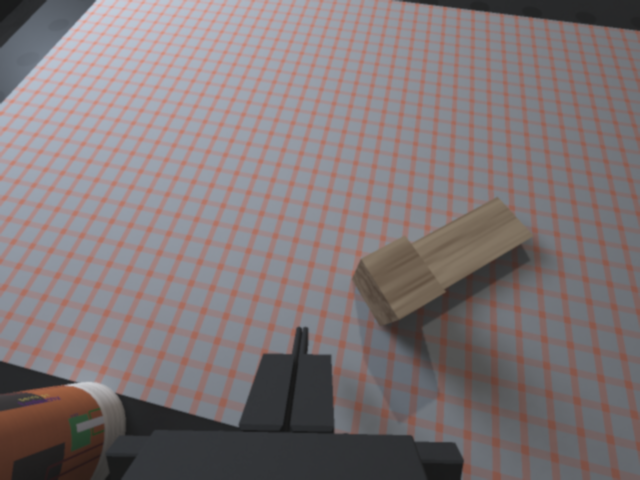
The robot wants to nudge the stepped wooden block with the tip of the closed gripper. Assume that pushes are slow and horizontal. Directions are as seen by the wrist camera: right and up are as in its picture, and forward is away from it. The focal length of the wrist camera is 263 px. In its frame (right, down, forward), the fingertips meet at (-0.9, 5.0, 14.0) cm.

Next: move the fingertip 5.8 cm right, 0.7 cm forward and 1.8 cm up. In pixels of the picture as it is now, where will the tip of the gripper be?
(407, 298)

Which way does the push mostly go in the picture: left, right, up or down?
right

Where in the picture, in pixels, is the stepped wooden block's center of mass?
(426, 265)

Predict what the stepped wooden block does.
It slides, and turns counterclockwise by about 15° (seen from above).
